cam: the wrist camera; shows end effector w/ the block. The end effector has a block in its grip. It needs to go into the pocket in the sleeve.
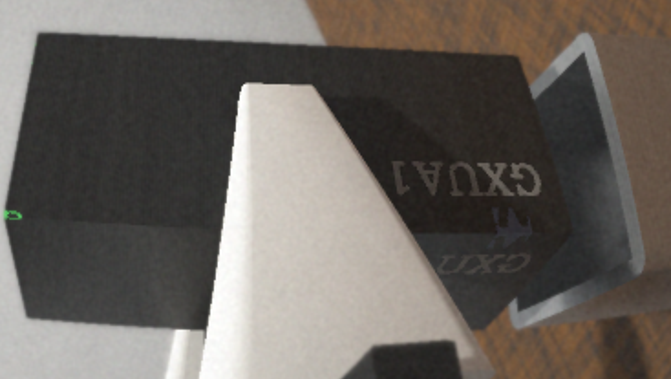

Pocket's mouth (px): [553, 190]
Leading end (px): [505, 197]
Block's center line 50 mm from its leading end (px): [235, 192]
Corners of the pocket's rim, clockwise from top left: [491, 139], [583, 51], [632, 258], [517, 312]
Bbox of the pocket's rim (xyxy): [491, 51, 632, 312]
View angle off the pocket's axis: 55.0°
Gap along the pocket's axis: 11.2 mm
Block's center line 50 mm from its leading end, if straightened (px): [239, 198]
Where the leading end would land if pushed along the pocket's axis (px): [554, 195]

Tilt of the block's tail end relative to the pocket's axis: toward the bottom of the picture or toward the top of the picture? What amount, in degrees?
Up, 1.3°

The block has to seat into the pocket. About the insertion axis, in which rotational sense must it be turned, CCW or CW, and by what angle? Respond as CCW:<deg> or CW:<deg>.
CW:13.0

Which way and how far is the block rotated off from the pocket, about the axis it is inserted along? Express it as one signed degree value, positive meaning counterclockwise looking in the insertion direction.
+13.0°

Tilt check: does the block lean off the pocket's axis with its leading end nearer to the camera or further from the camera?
Nearer

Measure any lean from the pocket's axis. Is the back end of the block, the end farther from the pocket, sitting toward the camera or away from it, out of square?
Away from it

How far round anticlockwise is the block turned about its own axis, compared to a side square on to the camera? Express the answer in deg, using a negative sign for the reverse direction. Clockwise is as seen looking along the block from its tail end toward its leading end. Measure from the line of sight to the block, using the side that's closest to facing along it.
+33.2

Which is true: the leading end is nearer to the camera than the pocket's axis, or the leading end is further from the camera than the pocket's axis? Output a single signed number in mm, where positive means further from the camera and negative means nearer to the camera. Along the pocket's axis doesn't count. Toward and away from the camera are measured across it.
-0.3
